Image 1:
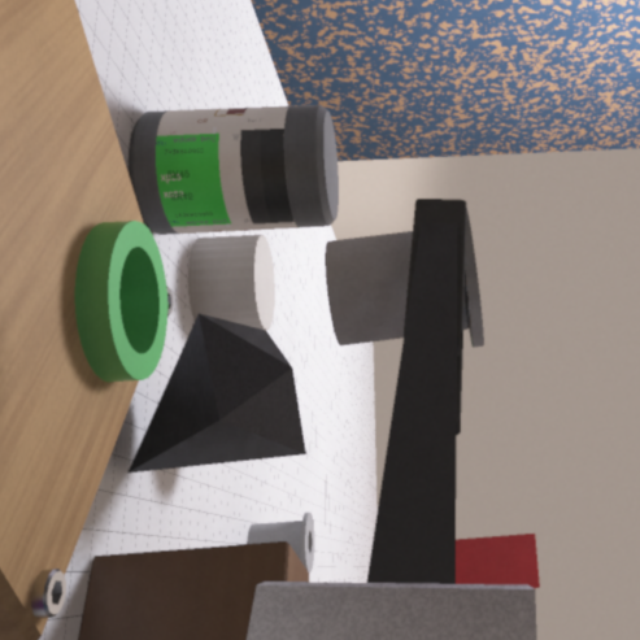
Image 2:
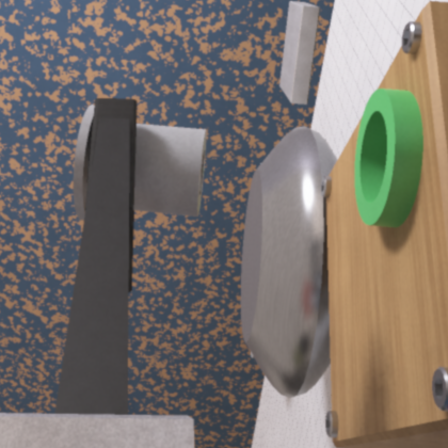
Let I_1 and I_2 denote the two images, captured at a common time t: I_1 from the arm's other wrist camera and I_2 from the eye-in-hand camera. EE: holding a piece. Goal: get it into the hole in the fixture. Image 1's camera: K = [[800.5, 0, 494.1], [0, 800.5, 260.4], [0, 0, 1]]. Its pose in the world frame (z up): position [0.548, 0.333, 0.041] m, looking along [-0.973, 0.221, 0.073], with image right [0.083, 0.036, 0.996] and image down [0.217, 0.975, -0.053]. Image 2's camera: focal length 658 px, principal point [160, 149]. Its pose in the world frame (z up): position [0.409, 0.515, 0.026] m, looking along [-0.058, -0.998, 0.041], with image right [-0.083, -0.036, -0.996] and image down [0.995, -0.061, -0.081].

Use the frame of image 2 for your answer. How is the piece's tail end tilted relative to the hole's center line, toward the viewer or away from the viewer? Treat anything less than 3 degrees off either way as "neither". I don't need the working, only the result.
Away
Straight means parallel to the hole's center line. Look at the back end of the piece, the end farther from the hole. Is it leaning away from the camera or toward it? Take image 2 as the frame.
Away
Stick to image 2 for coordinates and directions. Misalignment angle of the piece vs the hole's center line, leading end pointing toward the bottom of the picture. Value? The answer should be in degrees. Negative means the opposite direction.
1
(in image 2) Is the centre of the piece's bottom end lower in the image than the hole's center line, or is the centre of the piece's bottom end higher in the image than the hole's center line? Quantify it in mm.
6.6 mm lower
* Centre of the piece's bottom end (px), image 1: [334, 293]
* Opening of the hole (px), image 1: [140, 300]
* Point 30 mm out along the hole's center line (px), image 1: [303, 291]
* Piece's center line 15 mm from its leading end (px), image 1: [416, 283]
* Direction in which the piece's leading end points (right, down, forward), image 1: [-0.99, 0.12, -0.07]
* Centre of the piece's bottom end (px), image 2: [202, 173]
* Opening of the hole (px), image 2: [372, 156]
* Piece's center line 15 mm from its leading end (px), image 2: [134, 166]
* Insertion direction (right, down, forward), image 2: [1.00, 0.08, -0.04]
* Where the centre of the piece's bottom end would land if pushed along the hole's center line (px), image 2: [369, 186]
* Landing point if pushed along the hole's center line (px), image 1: [127, 304]
